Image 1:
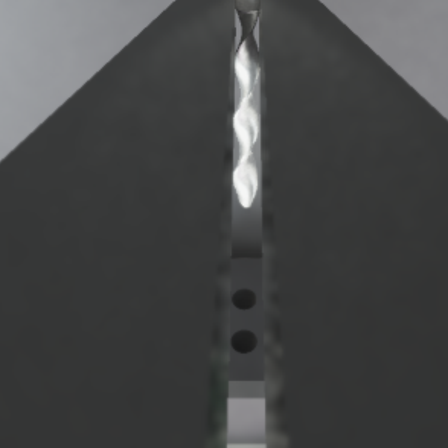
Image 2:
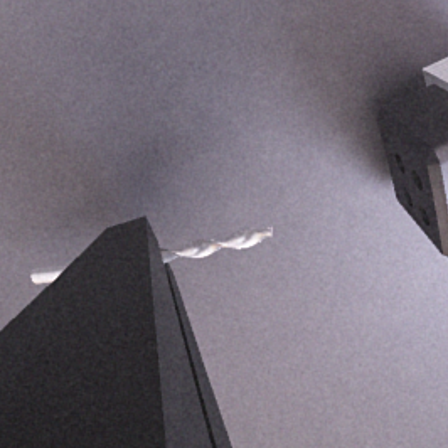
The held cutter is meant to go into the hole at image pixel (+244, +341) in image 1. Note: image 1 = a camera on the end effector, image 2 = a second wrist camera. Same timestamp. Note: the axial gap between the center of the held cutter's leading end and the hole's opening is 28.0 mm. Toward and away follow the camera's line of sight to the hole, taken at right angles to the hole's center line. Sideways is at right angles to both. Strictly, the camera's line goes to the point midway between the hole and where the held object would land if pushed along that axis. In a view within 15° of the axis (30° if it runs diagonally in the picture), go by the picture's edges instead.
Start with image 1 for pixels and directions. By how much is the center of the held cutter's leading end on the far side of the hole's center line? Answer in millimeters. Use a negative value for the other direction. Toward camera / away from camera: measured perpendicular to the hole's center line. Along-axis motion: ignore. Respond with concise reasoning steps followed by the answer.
Image 1: leading end at [245, 200], hole at [244, 341]
Image 2: leading end at [271, 231], hole at [417, 180]
Let g be the gap along the axis, d the offset away from image 1's camera, and s the offset to the right in image 1
s ≈ 0.2 mm
In image 1 it looks 18.8 mm out along the axis: 0.58 g + 0.82 d = 18.8
In image 2 it looks 27.7 mm out along the axis: 0.96 g + 0.22 d - 0.15 s = 27.7
Solving: g = 28.2 mm, d = 3.0 mm
Answer: 3.0
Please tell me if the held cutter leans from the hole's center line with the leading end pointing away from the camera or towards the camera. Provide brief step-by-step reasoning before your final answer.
If it were straight, the held cutter would be seen about 45° from end-on
It's seen about 57° from end-on
Its back end leans 57 - 45 = 12° away from the camera, so its leading end points towards the camera
Answer: Towards
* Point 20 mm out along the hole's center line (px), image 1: [243, 256]
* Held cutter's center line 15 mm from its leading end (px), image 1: [246, 106]
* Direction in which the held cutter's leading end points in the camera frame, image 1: [-0.02, 0.94, 0.34]
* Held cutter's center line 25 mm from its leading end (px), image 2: [148, 258]
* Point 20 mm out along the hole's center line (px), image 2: [317, 224]
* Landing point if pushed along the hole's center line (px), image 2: [410, 172]
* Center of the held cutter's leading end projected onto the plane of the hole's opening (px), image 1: [245, 324]
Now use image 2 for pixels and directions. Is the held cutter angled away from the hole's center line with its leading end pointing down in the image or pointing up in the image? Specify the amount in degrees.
7° down
